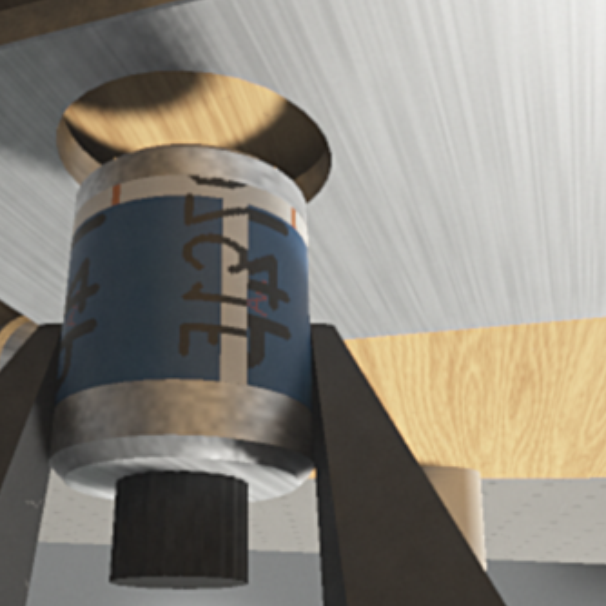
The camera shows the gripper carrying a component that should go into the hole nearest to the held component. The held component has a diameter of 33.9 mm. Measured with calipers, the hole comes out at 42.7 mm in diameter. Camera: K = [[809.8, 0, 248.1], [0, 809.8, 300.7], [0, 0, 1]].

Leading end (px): (192, 201)
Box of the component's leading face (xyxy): [91, 143, 291, 248]
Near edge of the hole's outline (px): (203, 72)
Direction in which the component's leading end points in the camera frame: [0.00, -0.91, 0.41]
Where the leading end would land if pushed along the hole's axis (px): (196, 153)
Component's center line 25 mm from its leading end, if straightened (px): (177, 359)
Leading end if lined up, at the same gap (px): (190, 209)
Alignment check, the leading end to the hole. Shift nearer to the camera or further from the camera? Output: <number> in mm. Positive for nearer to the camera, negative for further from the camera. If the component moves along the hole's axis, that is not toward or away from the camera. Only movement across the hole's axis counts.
-2.2
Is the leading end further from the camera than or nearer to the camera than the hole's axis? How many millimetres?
2.2 mm nearer
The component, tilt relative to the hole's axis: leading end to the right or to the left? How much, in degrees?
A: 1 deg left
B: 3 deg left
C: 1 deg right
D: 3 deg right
B
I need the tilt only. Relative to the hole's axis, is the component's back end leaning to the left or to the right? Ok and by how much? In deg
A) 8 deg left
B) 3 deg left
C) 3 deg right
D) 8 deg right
C
